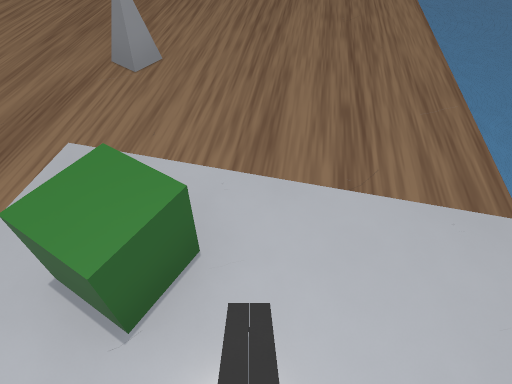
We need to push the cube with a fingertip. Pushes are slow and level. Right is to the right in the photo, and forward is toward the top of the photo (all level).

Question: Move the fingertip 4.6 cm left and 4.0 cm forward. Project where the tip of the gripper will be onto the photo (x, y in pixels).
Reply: (160, 240)

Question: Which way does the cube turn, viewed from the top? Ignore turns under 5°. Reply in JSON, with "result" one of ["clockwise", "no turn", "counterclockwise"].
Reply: {"result": "counterclockwise"}
